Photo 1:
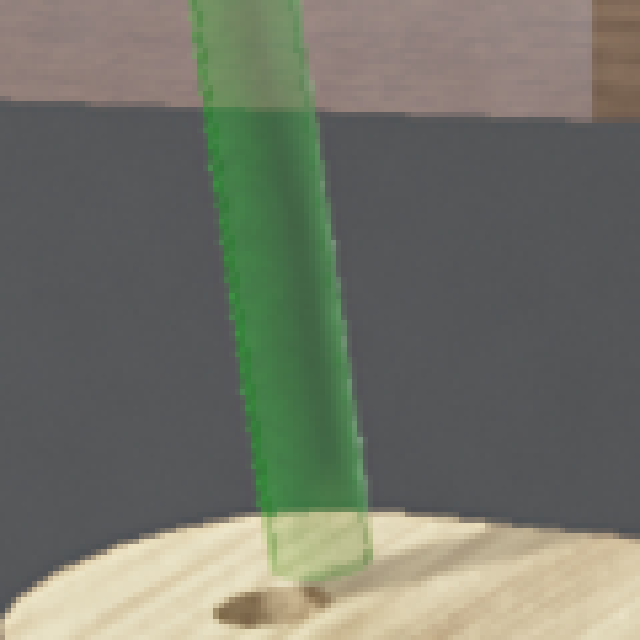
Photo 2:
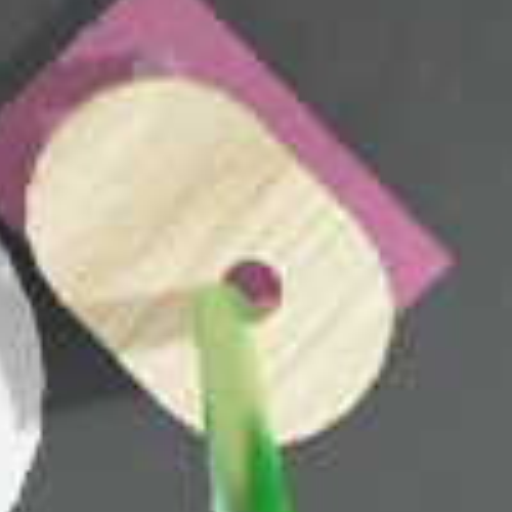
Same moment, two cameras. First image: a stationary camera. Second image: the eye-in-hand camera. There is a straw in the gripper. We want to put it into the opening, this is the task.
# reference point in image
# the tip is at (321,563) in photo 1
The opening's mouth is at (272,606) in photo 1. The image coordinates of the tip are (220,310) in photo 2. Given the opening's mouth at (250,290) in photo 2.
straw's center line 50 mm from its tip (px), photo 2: (239,432)
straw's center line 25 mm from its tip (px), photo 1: (253,72)
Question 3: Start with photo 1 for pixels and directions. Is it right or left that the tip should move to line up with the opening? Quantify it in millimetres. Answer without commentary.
left, 3 mm
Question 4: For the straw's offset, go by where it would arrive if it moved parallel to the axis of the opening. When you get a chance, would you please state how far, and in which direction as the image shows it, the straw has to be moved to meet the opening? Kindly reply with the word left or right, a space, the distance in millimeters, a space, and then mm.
left 3 mm
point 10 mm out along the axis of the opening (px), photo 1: (244,414)
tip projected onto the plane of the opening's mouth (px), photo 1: (325,586)
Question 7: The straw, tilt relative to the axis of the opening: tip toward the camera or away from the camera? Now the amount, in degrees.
0 degrees
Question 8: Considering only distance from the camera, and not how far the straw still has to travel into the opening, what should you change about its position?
Move it closer to the camera
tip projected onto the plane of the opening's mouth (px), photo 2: (219,308)
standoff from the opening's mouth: 1 mm
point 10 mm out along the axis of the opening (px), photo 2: (255,311)
